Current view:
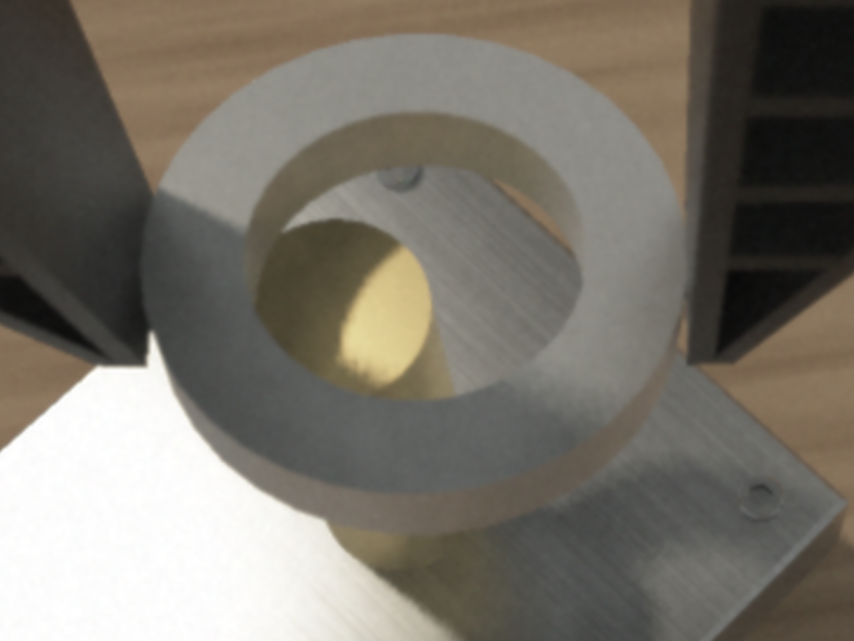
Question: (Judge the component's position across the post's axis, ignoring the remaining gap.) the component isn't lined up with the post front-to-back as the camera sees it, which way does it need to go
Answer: back, away from the camera

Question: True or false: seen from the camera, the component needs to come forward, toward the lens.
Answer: False

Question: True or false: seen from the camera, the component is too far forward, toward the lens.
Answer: True

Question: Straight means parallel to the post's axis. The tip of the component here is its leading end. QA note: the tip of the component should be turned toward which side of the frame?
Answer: Right

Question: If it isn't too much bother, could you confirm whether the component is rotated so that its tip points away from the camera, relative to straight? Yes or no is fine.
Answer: No

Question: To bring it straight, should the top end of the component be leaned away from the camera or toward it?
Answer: Lean it 6.9 degrees toward the camera.

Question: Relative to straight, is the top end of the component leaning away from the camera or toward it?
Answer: It leans 6.9 degrees away from the camera.

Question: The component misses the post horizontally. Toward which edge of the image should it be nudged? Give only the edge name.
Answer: left

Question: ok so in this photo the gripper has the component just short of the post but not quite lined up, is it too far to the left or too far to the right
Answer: too far to the right

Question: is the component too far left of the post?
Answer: no
